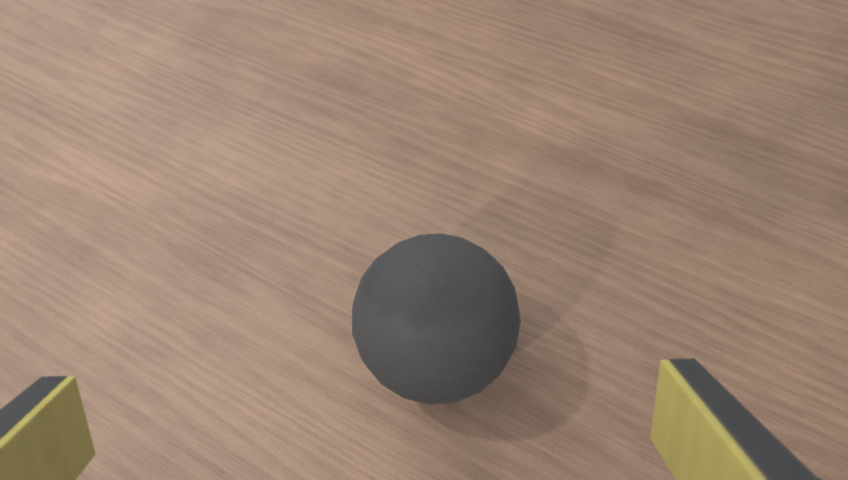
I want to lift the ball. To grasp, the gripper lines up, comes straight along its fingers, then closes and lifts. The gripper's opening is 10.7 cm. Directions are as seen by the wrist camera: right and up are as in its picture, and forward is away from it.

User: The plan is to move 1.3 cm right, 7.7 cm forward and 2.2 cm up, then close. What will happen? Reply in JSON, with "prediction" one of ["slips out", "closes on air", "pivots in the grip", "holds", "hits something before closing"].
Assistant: {"prediction": "holds"}

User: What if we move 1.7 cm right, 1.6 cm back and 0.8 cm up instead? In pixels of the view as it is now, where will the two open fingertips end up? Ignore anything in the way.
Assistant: [132, 398] and [803, 379]
